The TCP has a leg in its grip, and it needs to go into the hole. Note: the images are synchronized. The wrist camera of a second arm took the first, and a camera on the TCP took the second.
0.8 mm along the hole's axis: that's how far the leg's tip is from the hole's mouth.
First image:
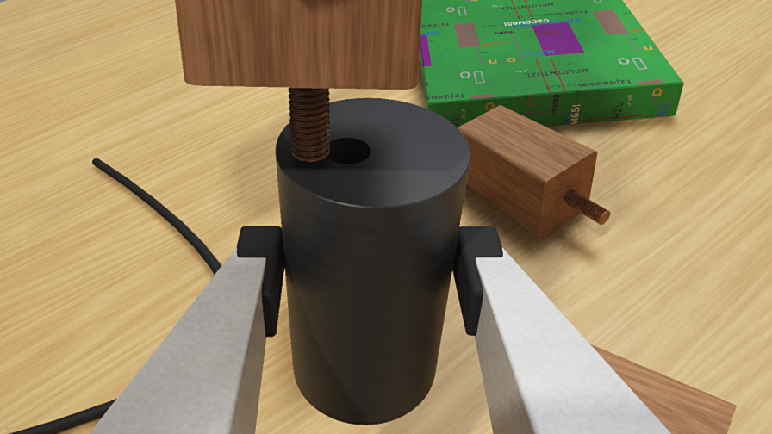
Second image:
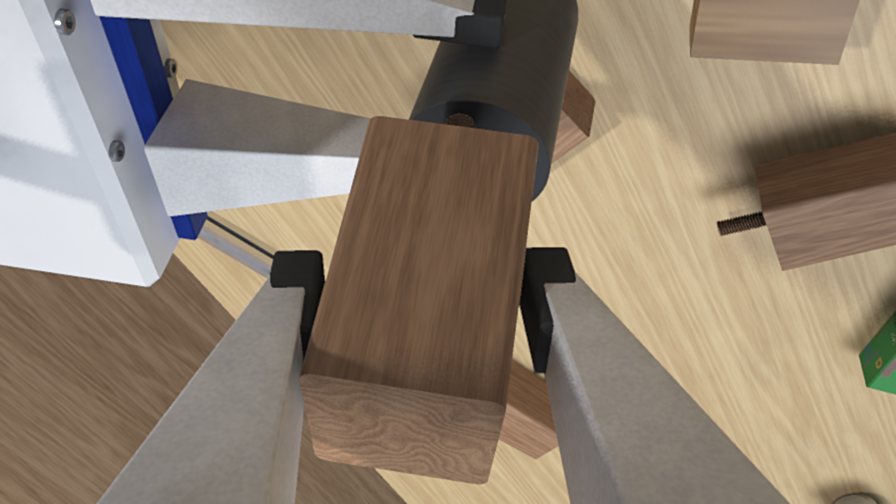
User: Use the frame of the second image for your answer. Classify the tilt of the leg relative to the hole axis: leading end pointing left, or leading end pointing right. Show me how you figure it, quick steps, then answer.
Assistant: Leading end at (460, 125)
50 mm back along its center line: (418, 345)
If it were straight, that would be at (390, 339)
The difference has a component of 28.2 px right
At about 6.8 px/mm, that's 28.2 / 6.8 = 4.1 mm
Its back end leans asin(4.1 / 50) = 5° that way, so its leading end points left
=> Left
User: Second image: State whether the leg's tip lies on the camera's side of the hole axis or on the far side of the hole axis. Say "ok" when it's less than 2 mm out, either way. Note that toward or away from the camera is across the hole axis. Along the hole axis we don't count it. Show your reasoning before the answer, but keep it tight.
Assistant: The second image: leading end at (460, 125), hole at (468, 146)
The first image: leading end at (310, 152), hole at (347, 150)
Let g be the gap along the axis, d the offset away from the second image's camera, and s the offset to the right in the second image
s ≈ -2.7 mm
In the second image it looks -3.4 mm out along the axis: 0.67 g + 0.74 d + 0.01 s = -3.4
In the first image it looks -0.4 mm out along the axis: 0.83 g - 0.08 d + 0.56 s = -0.4
Solving: g = 0.8 mm, d = -5.3 mm
=> Camera's side
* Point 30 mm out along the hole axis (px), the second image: (433, 260)
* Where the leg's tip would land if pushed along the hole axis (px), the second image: (461, 122)
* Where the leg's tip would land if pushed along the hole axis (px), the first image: (310, 156)
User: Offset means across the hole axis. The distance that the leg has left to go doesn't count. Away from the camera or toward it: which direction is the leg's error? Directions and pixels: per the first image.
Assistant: Toward the camera.
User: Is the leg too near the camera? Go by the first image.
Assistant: Yes
